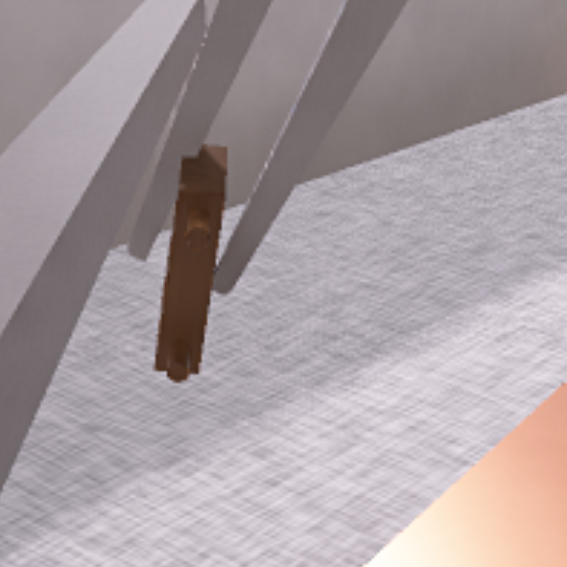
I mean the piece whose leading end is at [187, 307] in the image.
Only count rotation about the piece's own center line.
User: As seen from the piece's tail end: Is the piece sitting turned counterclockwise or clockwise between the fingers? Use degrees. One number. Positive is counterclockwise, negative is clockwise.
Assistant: -17

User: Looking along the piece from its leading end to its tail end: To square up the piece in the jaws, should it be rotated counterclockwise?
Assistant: no
